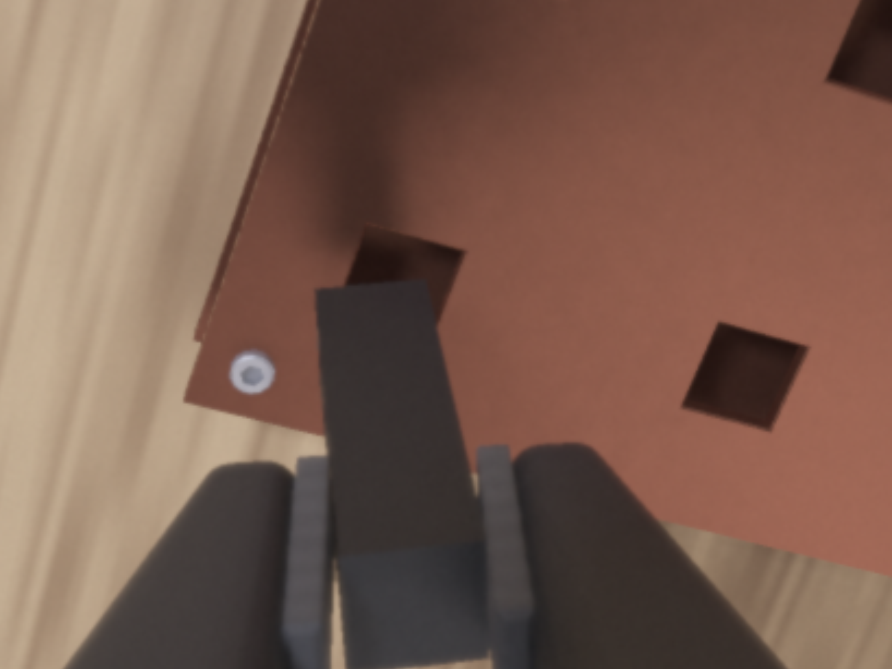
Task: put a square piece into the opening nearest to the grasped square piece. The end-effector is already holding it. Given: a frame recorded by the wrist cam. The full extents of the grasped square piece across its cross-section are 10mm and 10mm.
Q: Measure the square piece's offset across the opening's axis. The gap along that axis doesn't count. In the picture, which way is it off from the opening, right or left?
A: left
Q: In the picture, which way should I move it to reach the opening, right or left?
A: right
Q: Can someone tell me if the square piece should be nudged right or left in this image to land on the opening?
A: It should be nudged right.
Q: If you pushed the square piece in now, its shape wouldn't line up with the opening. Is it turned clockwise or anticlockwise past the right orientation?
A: It's turned anticlockwise past it.
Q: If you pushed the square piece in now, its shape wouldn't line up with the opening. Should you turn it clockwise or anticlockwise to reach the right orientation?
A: Turn it clockwise.
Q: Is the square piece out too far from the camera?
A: No
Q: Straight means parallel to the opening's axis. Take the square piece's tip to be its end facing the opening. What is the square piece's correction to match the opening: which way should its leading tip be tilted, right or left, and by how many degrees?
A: Right, 2.7 degrees
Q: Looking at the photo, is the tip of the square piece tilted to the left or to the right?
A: To the left.
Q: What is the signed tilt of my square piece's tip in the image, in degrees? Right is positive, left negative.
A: -2.7°
